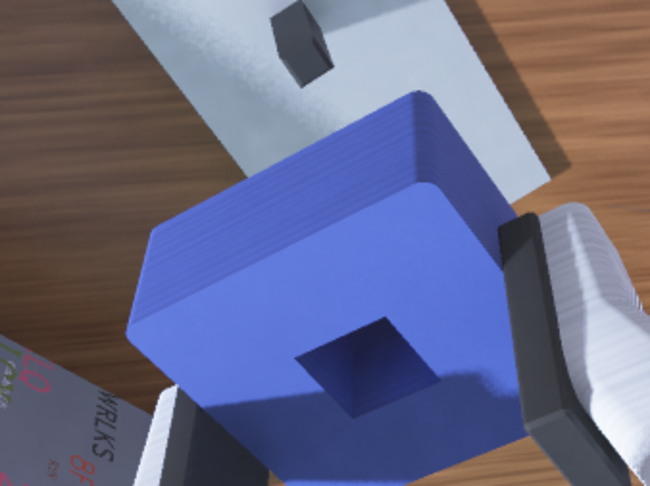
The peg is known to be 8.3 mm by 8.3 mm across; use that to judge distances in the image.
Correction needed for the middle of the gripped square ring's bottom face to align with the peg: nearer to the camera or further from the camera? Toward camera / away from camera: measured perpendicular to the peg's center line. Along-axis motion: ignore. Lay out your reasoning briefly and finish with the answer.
Leading end at [369, 269], peg at [307, 64]
Gap along the axis ≈ 86.1 mm
Pushed straight on, it lands at [304, 55]
Its miss has a component of 8.6 px nearer to the camera
Scale that way ≈ 4.64 px/mm
Offset = 8.6 / 4.64 = 1.9 mm
Final answer: Further
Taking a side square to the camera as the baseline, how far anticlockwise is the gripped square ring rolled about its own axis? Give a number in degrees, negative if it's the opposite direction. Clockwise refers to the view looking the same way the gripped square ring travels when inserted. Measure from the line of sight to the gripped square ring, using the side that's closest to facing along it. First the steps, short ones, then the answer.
Across its leading end, its midline runs from [241, 330] to [509, 202]
Square to the camera, that would run from [210, 268] to [527, 270]
So it's rolled about 33° anticlockwise
Final answer: 33
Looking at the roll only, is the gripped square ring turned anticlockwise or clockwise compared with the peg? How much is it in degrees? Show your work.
Across its leading end, its midline runs from [241, 330] to [509, 202]
Matched to the peg, that would run from [238, 326] to [512, 207]
So it's rolled about 2° anticlockwise
Final answer: 2° anticlockwise
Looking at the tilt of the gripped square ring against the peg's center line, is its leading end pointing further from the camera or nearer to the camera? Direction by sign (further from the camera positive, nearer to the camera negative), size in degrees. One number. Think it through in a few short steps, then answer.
Leading end at [369, 269]
10 mm back along its center line: [368, 321]
If it were straight, that would be at [381, 309]
The difference has a component of 9.5 px further from the camera
At about 6.52 px/mm, that's 9.5 / 6.52 = 1.5 mm
Its back end leans asin(1.5 / 10) = 9° that way, so its leading end points nearer to the camera
Final answer: -9
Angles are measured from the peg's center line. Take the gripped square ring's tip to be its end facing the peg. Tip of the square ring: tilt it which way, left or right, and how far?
11° to the left
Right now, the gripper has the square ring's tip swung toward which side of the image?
Right
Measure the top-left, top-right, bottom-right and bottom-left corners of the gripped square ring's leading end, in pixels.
[144, 231], [424, 83], [582, 305], [326, 415]
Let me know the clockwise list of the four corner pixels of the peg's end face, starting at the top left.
[285, 60], [312, 43], [328, 67], [302, 84]
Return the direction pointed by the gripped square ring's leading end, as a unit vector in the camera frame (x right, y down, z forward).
[0.00, -0.61, 0.79]
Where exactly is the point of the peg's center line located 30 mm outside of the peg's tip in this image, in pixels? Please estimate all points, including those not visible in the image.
[324, 120]
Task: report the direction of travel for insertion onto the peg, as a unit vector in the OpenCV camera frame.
[-0.16, -0.45, 0.88]
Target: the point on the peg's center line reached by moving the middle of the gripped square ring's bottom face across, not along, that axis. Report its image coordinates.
[372, 280]
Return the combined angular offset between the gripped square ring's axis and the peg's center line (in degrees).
14
